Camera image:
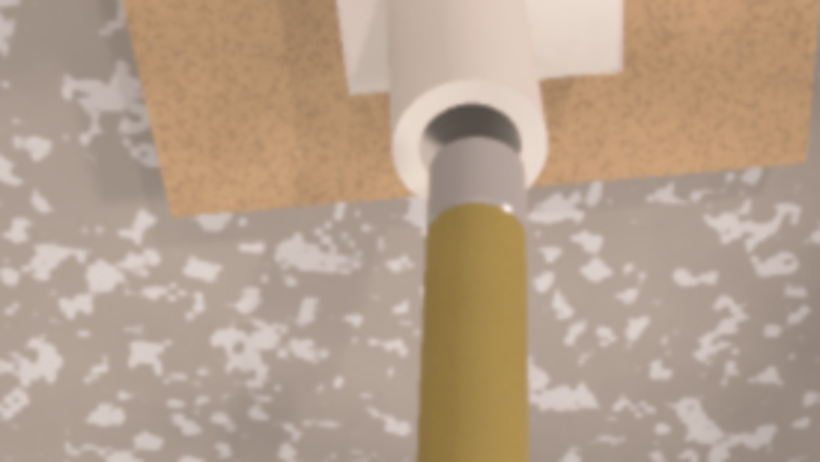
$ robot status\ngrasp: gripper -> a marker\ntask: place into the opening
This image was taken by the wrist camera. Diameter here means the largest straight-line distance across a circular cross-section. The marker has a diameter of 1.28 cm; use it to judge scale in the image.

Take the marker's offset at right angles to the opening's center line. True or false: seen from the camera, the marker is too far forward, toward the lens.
True

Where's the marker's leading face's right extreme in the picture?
(518, 168)

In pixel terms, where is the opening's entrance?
(470, 147)

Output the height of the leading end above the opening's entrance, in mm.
11.5 mm

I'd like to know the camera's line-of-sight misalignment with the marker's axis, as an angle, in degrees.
41°

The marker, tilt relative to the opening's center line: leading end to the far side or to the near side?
Near side

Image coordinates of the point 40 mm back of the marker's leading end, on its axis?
(473, 398)

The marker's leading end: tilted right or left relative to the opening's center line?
Right

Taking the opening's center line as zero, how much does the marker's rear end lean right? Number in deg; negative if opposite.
-5

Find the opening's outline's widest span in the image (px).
103 px

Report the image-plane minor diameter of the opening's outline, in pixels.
87 px

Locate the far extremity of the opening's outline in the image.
(474, 190)

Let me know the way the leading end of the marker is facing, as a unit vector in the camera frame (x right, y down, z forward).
[0.01, -0.78, 0.62]

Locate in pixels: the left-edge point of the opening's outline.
(419, 153)

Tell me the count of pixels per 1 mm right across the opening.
7.3

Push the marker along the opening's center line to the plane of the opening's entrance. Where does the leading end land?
(471, 122)

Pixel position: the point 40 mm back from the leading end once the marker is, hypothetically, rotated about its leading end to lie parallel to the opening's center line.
(498, 370)
